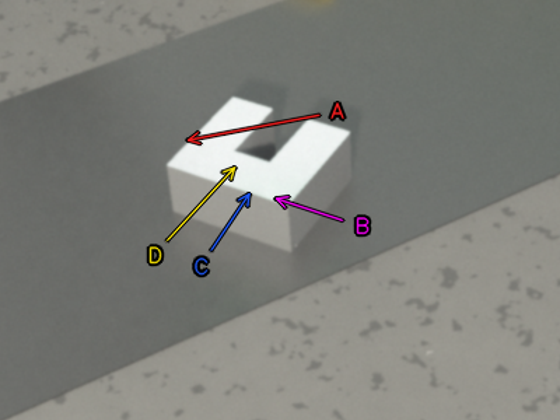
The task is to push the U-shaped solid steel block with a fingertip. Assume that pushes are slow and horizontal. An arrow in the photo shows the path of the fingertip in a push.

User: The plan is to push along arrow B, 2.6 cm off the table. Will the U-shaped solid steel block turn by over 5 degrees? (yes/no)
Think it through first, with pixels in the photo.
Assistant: The push goes from [342, 220] to [276, 198].
In the photo, it goes mostly left.
The center of mass is at [258, 175]. Projected to the push's height, it's at [257, 160].
The push's line passes below the center of mass.
Pushing left, below the center of mass, turns it clockwise.
Answer: yes
